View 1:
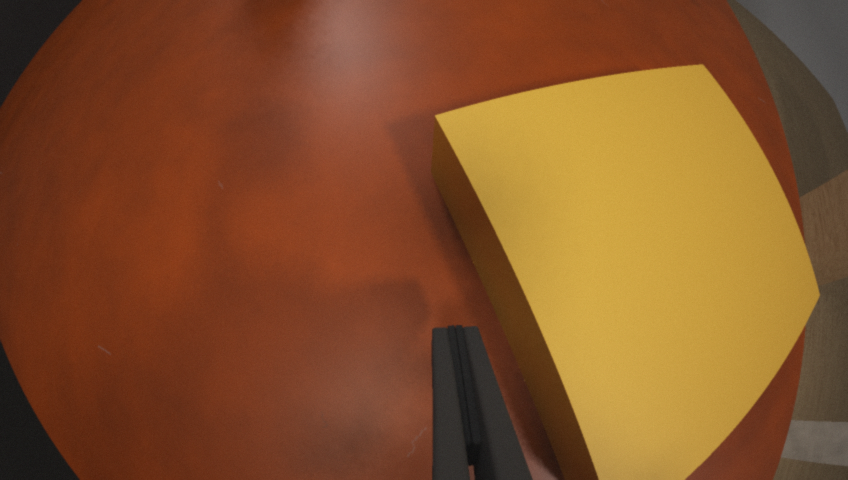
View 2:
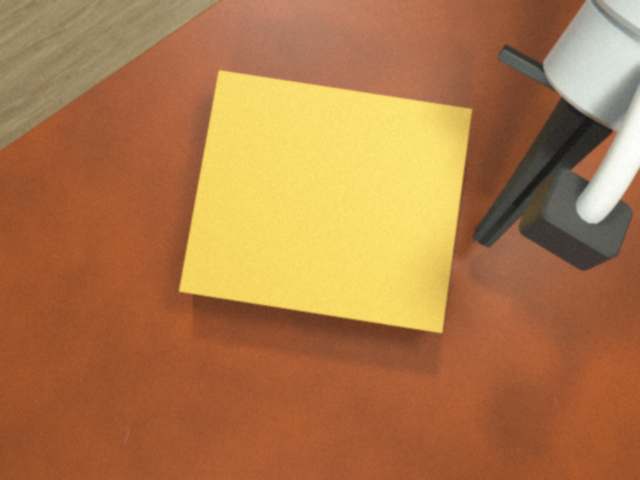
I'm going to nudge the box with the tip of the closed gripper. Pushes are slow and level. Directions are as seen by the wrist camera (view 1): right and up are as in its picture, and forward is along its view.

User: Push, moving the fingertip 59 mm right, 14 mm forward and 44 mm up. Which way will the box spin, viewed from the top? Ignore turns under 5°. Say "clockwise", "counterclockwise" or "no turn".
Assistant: clockwise

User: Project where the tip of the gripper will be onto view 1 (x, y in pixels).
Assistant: [609, 198]
